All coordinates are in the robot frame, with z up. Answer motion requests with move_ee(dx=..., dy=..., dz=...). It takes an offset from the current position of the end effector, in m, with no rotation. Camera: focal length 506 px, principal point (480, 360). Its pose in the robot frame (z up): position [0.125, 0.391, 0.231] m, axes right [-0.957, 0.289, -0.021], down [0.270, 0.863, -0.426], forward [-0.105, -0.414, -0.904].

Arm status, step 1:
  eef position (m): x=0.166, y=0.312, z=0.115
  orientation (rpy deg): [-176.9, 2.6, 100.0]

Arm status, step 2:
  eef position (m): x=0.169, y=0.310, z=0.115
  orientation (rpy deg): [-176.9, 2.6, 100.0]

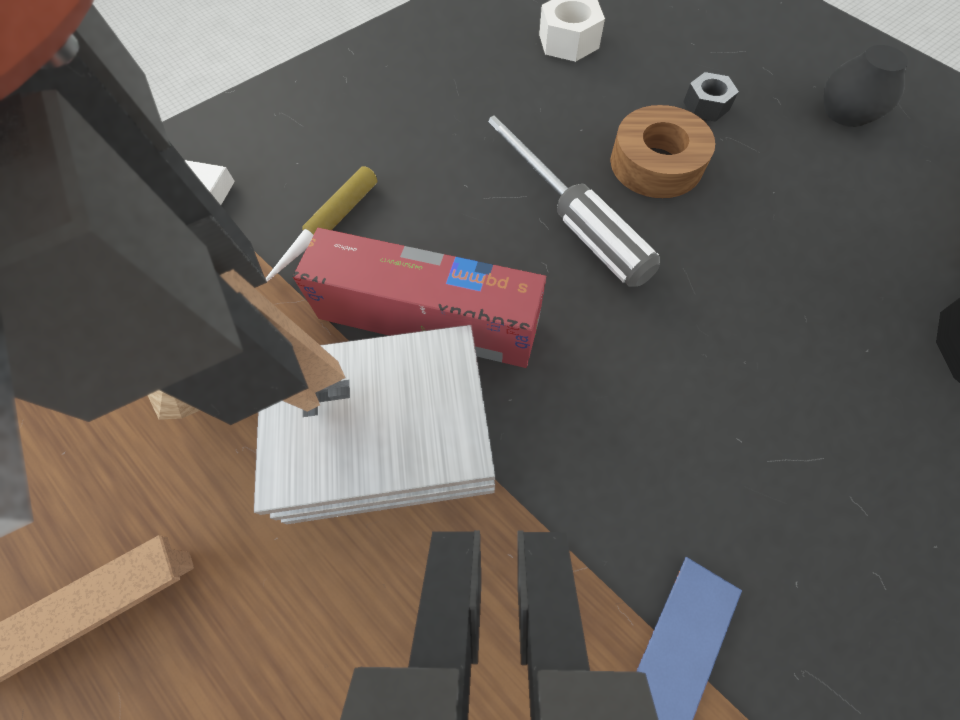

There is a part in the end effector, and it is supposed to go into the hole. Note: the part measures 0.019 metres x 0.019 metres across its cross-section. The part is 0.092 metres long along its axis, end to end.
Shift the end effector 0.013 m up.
move_ee(dx=0.000, dy=0.000, dz=0.013)
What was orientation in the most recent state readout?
[-176.9, 2.6, 100.0]
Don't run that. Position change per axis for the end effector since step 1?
x=0.003, y=-0.002, z=0.000
